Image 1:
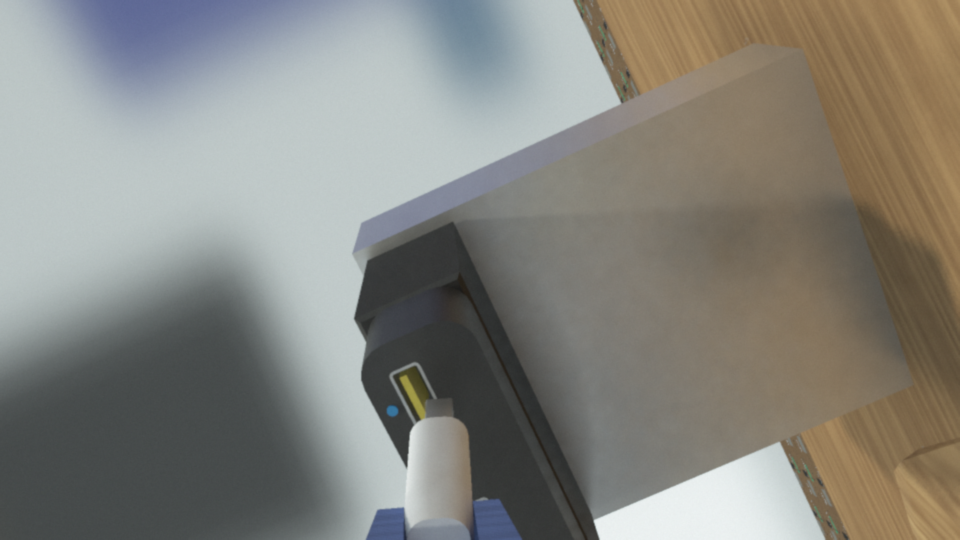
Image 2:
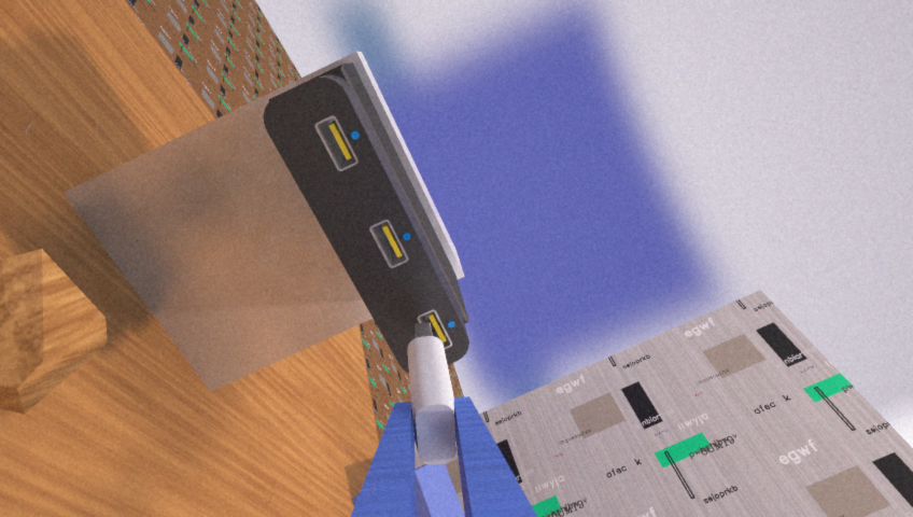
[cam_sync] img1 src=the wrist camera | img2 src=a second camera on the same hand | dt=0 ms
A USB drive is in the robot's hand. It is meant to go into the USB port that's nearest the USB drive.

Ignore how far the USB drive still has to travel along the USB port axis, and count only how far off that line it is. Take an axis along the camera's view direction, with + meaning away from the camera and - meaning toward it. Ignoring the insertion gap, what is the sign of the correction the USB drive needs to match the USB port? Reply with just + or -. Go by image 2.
+

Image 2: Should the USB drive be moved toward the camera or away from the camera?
away from the camera

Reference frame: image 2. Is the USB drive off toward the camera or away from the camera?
toward the camera

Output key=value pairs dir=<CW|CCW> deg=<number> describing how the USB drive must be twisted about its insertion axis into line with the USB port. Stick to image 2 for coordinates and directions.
dir=CCW deg=21

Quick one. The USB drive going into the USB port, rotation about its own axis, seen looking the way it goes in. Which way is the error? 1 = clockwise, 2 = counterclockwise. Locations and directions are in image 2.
1

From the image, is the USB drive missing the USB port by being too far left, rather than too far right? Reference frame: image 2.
Yes

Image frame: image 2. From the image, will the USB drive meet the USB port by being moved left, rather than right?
No

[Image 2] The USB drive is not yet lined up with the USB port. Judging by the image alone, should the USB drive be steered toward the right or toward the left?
Toward the right
